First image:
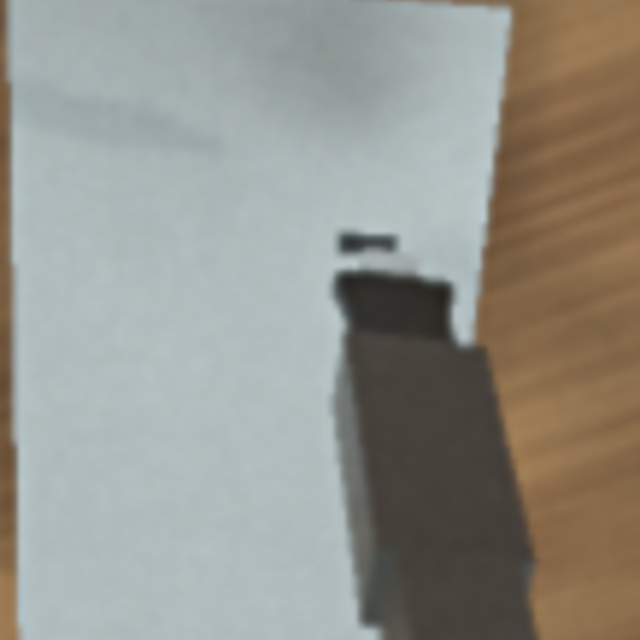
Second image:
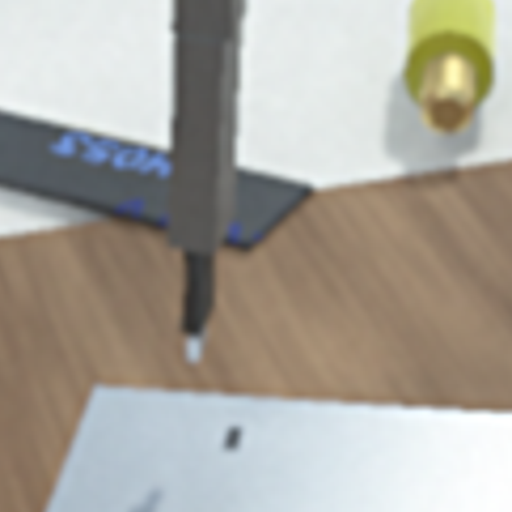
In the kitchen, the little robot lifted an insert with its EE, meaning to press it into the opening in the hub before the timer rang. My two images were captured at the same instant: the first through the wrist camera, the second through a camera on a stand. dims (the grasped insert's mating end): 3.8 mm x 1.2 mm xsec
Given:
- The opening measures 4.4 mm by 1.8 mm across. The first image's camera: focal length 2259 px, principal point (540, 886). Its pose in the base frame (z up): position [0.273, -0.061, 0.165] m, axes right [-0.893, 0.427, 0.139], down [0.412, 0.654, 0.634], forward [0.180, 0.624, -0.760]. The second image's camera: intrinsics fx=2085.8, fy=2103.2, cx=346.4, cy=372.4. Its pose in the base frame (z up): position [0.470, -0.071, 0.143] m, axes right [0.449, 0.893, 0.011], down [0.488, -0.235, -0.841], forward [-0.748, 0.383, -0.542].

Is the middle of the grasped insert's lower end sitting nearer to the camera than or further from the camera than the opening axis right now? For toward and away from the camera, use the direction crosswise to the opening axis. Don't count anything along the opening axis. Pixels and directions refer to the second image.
further
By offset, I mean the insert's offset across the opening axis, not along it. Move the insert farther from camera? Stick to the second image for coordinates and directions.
No
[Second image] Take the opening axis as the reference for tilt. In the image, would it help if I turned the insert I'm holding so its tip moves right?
Yes
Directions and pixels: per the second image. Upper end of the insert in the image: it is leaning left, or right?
right
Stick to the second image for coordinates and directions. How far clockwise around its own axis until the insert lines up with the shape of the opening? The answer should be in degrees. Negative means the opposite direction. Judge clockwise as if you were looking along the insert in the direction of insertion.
-3
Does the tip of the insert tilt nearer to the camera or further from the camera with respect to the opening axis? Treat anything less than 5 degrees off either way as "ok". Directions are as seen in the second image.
ok
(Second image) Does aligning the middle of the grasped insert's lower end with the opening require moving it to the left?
no
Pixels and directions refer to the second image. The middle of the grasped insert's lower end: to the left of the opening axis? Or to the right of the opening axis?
left
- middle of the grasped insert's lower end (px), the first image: (387, 258)
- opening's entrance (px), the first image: (367, 245)
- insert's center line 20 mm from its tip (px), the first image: (416, 416)
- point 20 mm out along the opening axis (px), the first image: (392, 374)
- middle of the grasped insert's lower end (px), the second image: (196, 353)
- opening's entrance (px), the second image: (233, 438)
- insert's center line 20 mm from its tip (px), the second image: (202, 189)
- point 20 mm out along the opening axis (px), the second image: (229, 281)
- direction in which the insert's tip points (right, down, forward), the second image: [-0.07, 0.84, 0.54]
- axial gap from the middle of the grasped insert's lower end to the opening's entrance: 11 mm
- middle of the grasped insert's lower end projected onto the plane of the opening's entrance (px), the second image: (199, 435)
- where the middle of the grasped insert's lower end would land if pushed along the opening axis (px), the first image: (374, 194)
